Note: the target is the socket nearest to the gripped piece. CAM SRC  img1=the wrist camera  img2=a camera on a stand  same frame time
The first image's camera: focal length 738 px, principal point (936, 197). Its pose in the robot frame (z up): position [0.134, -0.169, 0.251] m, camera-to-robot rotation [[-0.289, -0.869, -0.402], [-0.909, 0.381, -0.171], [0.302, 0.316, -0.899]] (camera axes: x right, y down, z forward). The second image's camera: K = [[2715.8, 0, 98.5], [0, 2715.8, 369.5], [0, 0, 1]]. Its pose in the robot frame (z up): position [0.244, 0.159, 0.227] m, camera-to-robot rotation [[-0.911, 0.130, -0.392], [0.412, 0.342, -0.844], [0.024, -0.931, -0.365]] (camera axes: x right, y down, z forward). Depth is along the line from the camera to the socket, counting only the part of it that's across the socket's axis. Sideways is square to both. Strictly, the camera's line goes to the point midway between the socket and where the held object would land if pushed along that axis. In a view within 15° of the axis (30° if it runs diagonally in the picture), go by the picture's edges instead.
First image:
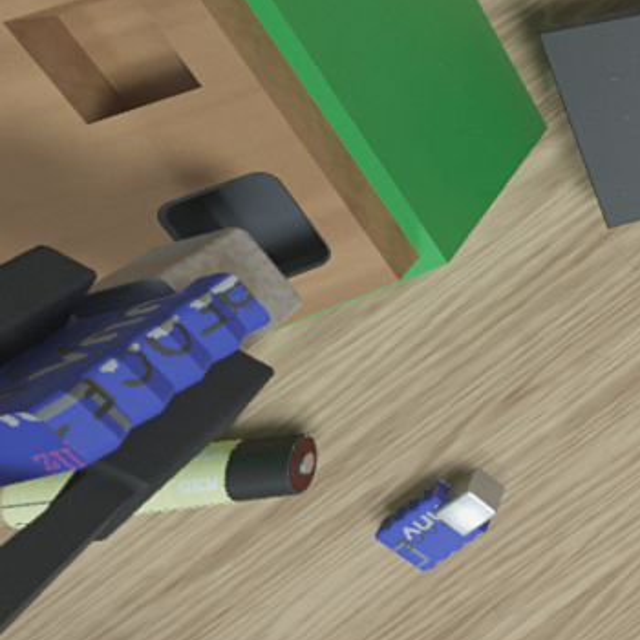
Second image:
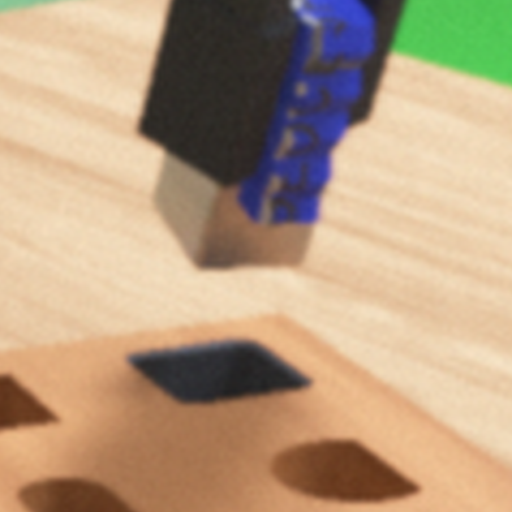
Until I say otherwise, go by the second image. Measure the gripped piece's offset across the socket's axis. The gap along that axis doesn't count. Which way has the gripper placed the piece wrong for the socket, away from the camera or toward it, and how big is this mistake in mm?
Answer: Away from the camera, 4.5 mm.
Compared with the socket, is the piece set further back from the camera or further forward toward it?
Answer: Further back
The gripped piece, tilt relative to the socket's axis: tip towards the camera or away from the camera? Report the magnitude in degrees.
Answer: Away, 13.7 degrees
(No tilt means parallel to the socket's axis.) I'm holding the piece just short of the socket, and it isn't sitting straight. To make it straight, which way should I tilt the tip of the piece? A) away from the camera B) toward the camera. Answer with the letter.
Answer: B
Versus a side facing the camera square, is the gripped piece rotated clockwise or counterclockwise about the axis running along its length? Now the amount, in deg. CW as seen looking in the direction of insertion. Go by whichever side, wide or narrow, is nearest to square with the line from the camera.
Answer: Counterclockwise, 31.8 degrees
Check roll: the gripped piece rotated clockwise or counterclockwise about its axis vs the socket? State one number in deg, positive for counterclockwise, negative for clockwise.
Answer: -1.6
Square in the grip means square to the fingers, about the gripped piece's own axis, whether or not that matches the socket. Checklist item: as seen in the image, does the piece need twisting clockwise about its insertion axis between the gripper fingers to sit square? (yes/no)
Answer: No
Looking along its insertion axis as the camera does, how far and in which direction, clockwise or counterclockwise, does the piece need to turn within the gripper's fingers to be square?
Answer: It needs to turn 28.4° counterclockwise in the fingers.
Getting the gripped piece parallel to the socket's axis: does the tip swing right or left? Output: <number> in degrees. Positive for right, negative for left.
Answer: 11.3
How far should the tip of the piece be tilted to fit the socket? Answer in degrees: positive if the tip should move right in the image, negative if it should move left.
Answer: +11.3°
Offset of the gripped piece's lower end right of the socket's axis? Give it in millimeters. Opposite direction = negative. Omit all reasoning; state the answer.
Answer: 0.2
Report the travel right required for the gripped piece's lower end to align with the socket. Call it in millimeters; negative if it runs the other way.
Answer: -0.2
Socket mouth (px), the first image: (247, 235)
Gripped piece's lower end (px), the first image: (232, 275)
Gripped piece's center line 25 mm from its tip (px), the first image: (49, 404)
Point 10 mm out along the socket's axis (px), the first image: (209, 260)
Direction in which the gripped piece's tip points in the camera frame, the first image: [-0.04, -0.47, 0.88]
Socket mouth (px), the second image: (218, 370)
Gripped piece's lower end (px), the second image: (226, 234)
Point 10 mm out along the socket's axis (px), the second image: (222, 285)
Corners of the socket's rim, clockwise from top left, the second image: (123, 355), (249, 337), (315, 385), (185, 405)
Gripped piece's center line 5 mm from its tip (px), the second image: (237, 196)
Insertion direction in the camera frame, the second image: [-0.02, 0.93, 0.37]
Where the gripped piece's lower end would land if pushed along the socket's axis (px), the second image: (221, 355)
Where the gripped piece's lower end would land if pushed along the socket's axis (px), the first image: (283, 238)
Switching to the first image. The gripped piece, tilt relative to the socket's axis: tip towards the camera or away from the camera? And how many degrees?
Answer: Towards, 17.7 degrees
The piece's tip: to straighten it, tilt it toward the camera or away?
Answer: Away, by 17.7°.
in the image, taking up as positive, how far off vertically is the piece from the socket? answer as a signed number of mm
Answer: -3.2 mm
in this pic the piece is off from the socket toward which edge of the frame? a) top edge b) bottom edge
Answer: b
